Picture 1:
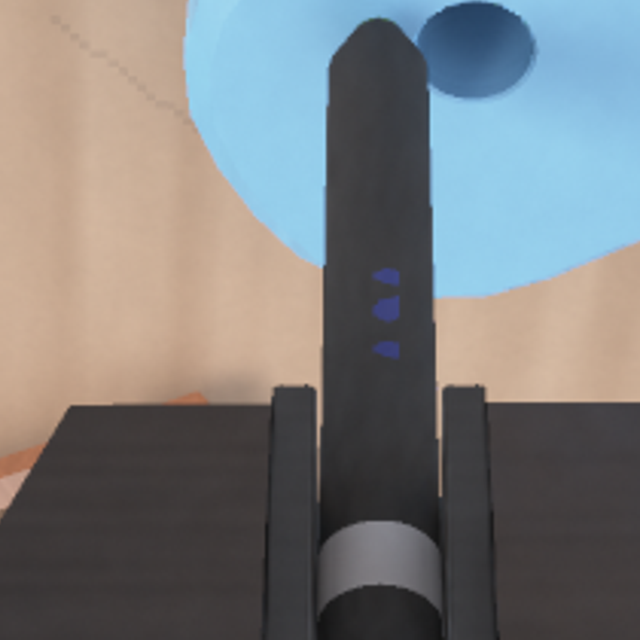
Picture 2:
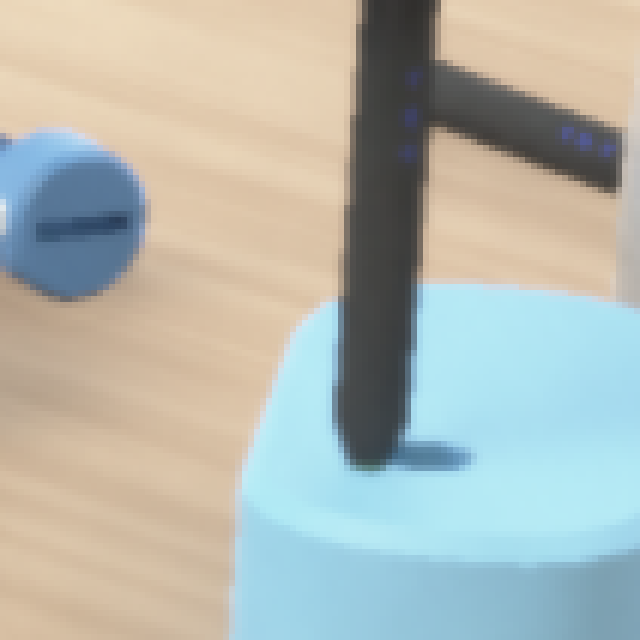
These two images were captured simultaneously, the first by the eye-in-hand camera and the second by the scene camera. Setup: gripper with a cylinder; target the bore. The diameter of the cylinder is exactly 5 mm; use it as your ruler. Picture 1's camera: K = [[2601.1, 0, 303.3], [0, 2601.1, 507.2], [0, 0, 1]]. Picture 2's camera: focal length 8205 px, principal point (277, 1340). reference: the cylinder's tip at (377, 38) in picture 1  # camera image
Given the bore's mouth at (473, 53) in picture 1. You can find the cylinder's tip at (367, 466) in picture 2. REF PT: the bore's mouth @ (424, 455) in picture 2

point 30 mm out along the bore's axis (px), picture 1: (493, 472)
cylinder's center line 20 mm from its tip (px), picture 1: (378, 301)
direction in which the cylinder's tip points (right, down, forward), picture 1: [0.02, -0.72, 0.70]
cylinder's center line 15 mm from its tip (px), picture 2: (383, 237)
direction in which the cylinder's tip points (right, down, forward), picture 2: [-0.06, 0.91, 0.41]
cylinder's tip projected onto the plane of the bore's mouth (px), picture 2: (367, 468)
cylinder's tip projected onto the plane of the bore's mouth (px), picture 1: (377, 36)
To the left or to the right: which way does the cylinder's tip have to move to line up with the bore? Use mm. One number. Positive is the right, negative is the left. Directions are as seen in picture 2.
4
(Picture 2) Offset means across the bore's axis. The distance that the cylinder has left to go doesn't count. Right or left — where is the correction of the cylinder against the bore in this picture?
Right
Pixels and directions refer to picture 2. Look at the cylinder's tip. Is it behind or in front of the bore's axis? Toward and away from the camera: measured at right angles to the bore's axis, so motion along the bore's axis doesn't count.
in front
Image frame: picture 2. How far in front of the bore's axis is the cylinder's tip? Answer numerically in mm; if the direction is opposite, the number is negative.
3
